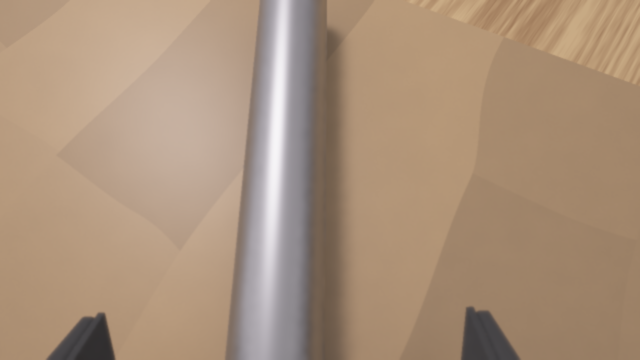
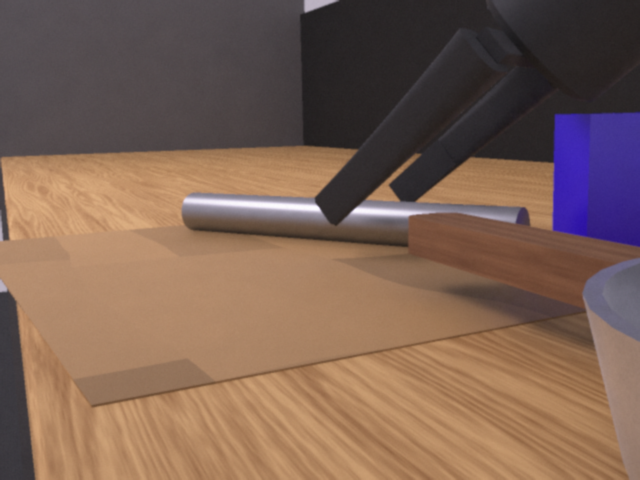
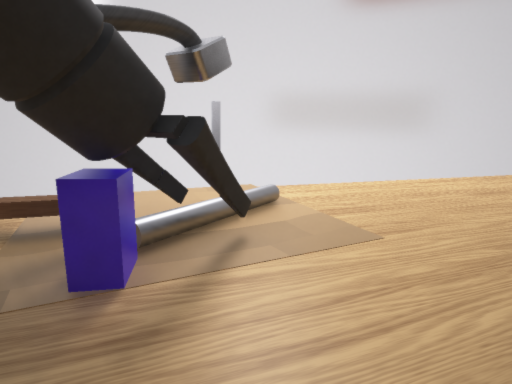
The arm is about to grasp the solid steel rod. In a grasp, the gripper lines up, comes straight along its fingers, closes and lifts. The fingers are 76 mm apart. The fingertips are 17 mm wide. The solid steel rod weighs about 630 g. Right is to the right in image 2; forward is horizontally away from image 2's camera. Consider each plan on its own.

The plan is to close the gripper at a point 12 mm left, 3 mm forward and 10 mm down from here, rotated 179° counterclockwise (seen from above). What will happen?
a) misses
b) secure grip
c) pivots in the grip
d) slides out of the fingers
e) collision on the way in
b

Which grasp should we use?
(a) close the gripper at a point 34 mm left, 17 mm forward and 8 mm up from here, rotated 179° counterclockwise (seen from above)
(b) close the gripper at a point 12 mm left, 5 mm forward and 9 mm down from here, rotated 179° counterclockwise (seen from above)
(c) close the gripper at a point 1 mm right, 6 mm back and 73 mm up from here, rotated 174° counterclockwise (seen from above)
(b)

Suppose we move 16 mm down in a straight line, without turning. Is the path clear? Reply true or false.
false

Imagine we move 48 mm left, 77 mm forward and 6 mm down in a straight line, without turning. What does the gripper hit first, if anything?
The solid steel rod
